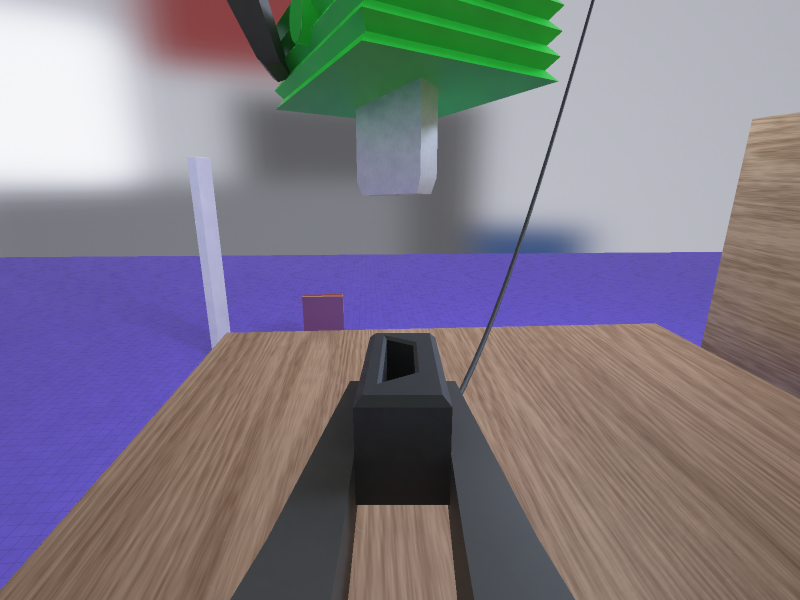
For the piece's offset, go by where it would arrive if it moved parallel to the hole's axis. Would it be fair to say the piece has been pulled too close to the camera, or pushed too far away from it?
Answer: pulled
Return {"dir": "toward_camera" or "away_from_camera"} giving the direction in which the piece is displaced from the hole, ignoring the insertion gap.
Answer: {"dir": "toward_camera"}
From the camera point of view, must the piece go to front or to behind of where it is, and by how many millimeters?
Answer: To behind, 4.8 mm
